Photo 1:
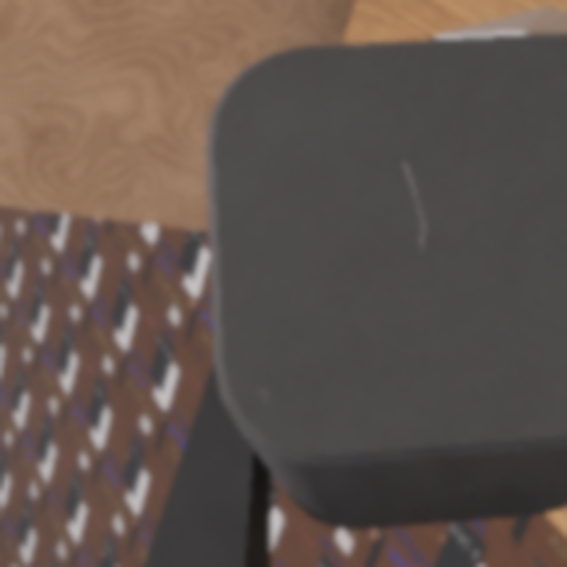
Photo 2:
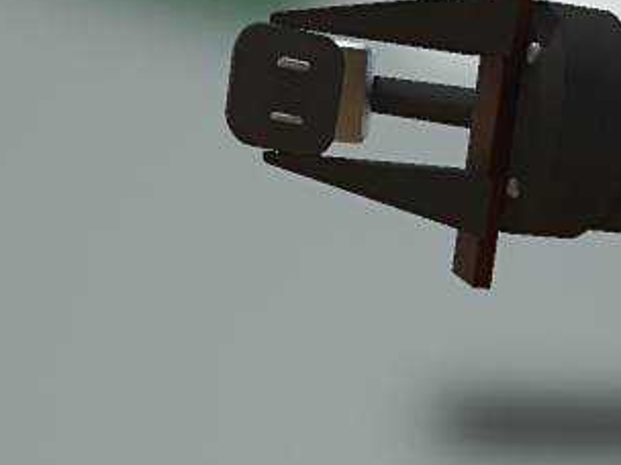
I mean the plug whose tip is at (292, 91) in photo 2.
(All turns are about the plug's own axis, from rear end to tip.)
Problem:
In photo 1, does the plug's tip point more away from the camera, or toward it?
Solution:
Away

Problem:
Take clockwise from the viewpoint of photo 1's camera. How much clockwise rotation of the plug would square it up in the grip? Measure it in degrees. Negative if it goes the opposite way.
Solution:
4
